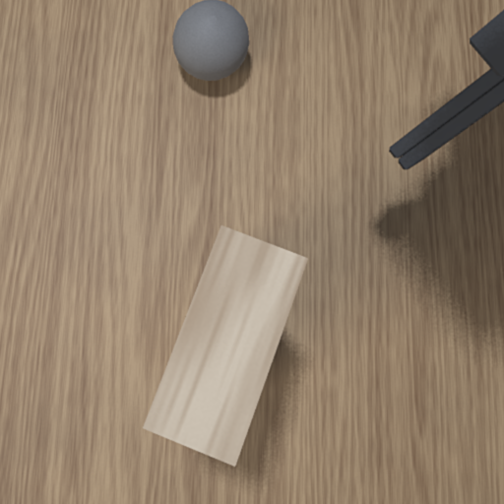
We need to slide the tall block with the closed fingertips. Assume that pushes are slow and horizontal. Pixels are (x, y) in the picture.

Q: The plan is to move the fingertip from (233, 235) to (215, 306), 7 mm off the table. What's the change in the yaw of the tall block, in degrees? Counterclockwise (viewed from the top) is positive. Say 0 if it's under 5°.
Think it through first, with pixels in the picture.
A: In the picture, it goes mostly down.
The center of mass is at (214, 341). Projected to the push's height, it's at (207, 341).
The push's line passes through the center of mass.
Pushing down, through the center of mass, slides it with almost no turn.
Answer: 0
